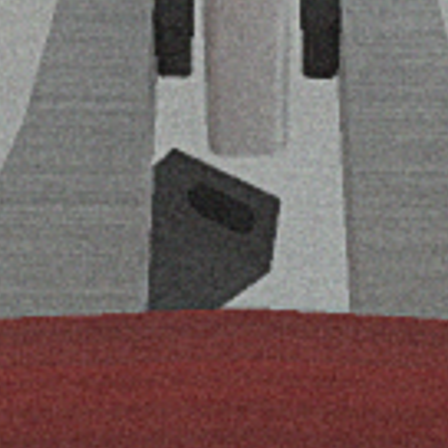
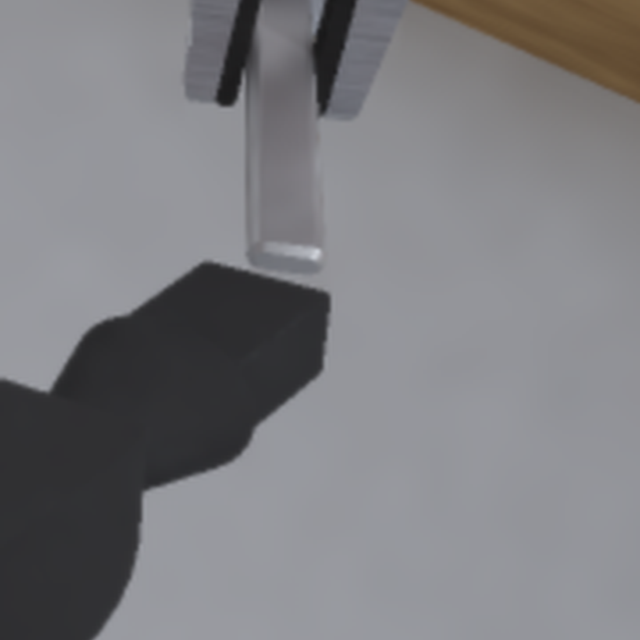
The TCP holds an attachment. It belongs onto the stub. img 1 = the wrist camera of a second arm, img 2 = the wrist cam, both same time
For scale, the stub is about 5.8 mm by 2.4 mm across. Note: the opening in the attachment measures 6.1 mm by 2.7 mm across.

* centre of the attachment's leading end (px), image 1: [222, 208]
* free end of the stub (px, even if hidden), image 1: [247, 145]
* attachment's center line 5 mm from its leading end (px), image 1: [190, 234]
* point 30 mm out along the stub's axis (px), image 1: [248, 314]
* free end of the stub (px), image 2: [286, 262]
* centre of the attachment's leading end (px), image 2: [263, 315]
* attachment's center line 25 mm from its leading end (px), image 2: [65, 466]
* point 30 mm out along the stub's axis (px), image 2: [294, 512]
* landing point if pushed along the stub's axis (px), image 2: [262, 251]
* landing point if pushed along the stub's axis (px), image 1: [220, 153]

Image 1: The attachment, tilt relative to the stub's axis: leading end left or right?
right

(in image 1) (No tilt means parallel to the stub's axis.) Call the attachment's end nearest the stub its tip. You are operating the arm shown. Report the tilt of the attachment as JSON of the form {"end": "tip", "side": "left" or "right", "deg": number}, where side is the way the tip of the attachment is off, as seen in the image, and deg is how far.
{"end": "tip", "side": "right", "deg": 31}

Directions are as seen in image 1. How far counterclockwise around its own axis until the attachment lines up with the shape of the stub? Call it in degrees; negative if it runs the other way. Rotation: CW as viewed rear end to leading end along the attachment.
-10

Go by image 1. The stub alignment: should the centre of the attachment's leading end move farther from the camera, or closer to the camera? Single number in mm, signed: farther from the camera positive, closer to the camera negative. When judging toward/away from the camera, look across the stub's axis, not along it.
1

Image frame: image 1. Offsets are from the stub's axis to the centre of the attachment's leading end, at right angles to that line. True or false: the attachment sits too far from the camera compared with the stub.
False

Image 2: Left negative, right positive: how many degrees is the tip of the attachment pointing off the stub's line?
29°

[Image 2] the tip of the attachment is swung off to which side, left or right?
right
